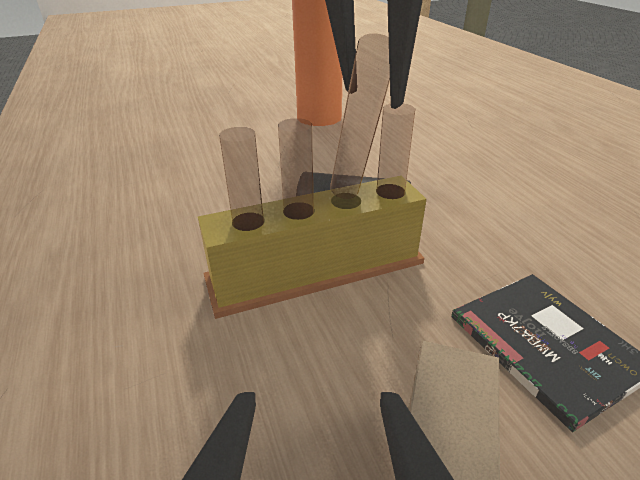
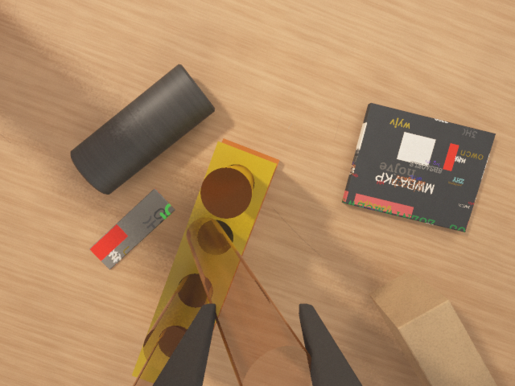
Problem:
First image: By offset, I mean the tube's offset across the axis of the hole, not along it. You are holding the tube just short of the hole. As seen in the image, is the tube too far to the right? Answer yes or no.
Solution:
No
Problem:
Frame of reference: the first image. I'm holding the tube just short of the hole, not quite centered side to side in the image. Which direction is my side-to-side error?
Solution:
Leftward.
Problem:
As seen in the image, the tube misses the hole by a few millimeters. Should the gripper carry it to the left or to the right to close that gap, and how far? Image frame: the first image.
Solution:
To the right, 1.1 mm
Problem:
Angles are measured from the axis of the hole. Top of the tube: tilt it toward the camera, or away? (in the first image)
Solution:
Away
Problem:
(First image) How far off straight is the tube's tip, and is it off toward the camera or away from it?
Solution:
20°, away from the camera
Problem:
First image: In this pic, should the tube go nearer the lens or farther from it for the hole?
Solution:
Nearer
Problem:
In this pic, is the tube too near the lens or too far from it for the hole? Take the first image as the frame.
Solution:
Too far
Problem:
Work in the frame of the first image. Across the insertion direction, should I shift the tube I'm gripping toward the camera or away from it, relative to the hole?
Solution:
I should shift it toward the camera.
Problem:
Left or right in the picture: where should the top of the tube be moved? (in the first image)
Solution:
Left
